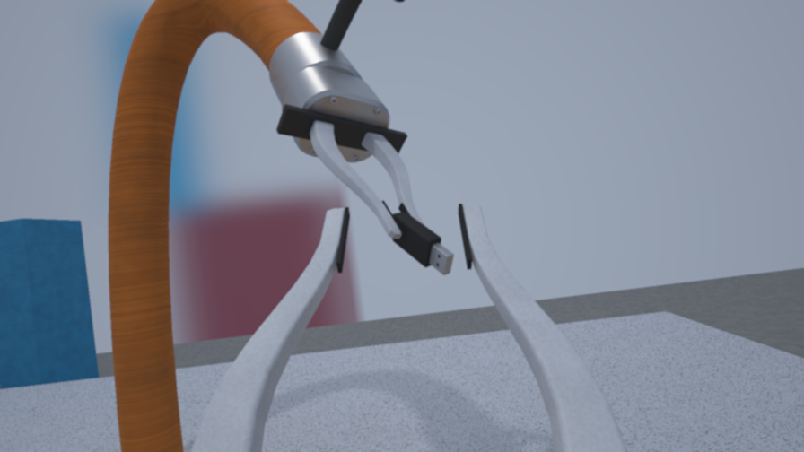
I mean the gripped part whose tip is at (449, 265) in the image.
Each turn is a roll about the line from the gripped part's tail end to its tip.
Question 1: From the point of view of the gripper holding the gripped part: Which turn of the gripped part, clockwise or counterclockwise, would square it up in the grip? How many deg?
16 degrees counterclockwise
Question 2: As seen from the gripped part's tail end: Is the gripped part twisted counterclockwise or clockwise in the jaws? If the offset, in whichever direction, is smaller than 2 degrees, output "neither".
clockwise
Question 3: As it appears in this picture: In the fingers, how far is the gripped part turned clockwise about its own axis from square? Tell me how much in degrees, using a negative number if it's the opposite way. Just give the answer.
-16
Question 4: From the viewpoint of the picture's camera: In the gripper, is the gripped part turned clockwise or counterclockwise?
counterclockwise
